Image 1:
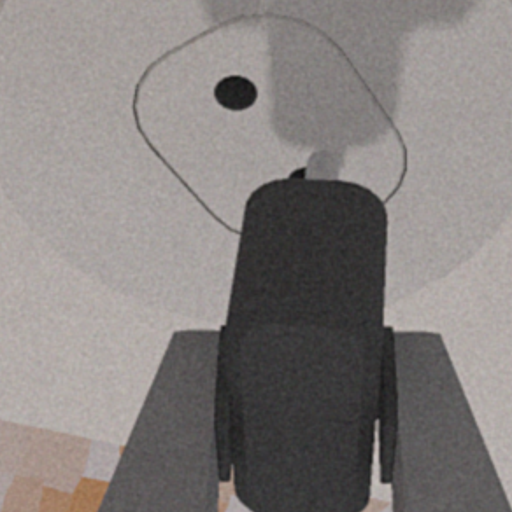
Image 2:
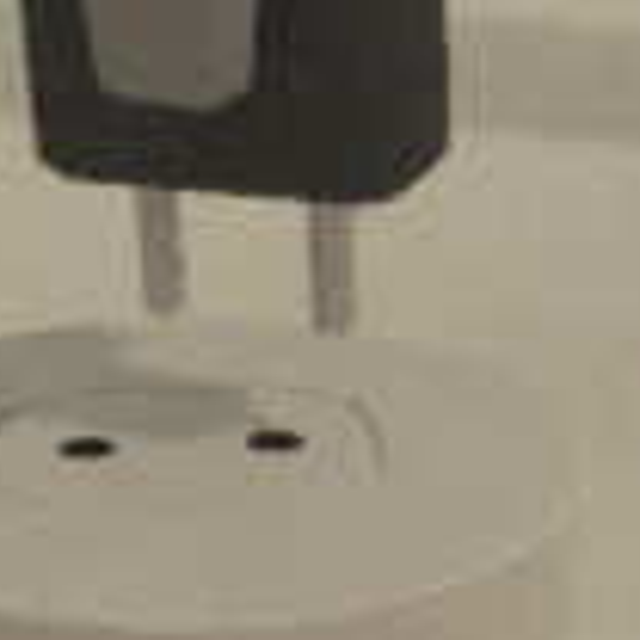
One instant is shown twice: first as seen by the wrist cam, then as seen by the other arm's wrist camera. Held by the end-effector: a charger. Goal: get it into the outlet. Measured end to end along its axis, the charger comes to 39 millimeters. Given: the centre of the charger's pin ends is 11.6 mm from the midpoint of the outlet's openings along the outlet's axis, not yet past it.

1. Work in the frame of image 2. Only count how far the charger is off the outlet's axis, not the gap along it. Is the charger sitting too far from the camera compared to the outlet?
Yes
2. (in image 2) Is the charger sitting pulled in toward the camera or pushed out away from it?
Pushed out away from the camera, 4.5 mm.
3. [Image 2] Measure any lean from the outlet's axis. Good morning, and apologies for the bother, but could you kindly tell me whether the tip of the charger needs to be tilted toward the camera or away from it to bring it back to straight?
Toward
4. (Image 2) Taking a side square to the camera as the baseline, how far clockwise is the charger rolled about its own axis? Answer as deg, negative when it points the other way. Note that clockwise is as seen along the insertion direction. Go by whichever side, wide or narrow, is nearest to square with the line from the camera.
28
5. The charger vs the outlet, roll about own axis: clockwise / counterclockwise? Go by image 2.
Clockwise
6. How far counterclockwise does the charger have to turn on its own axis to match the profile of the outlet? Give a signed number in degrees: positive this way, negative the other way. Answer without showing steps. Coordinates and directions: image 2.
32
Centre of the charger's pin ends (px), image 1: (322, 215)
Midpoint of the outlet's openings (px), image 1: (272, 139)
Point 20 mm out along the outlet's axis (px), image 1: (269, 237)
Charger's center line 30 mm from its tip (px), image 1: (306, 375)
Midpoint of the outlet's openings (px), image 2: (181, 445)
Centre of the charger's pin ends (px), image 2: (249, 319)
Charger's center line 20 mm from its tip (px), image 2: (236, 124)
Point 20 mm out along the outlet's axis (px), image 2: (180, 253)
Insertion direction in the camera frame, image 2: [0.04, 0.86, 0.50]
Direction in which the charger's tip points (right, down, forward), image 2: [0.12, 0.84, 0.53]
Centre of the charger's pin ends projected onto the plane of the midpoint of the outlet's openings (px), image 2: (248, 427)
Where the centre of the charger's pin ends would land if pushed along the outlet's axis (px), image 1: (322, 160)
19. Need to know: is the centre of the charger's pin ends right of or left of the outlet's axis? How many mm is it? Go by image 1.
Right, 7.2 mm
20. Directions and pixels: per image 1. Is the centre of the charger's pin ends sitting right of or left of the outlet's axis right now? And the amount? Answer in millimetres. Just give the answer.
Right, 7.2 mm
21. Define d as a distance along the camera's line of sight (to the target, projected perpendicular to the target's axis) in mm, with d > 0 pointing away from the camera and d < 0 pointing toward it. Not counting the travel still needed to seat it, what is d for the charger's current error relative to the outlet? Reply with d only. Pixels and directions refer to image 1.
3.8
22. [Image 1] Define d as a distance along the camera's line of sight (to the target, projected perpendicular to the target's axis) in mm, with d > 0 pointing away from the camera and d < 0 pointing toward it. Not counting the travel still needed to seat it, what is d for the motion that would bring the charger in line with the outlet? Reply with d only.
-3.8
